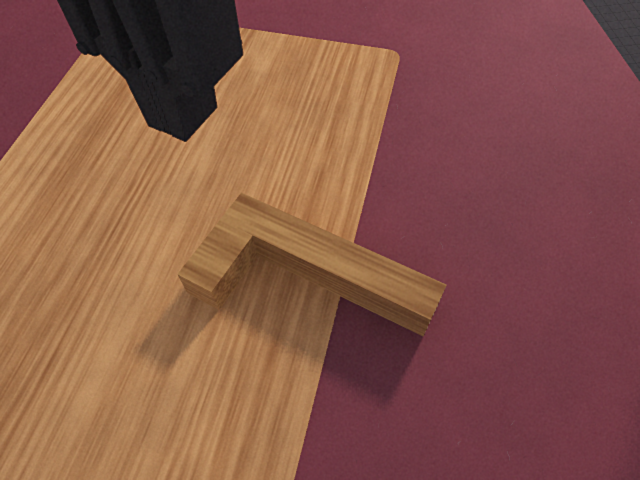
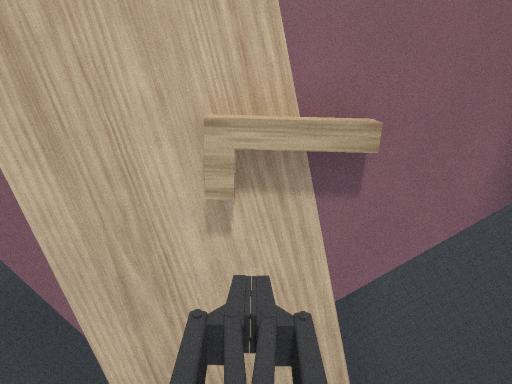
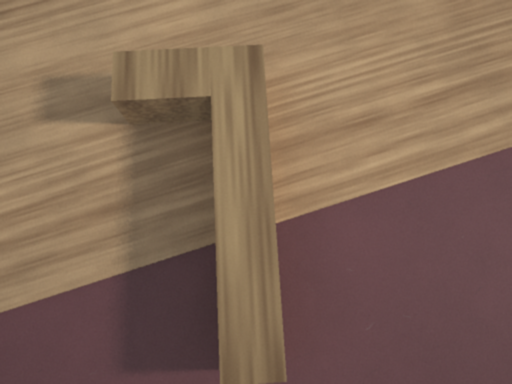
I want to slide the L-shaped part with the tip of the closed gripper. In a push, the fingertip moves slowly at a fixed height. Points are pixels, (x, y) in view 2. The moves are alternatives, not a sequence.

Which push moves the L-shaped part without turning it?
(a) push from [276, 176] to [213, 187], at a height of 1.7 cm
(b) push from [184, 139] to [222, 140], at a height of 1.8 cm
(b)
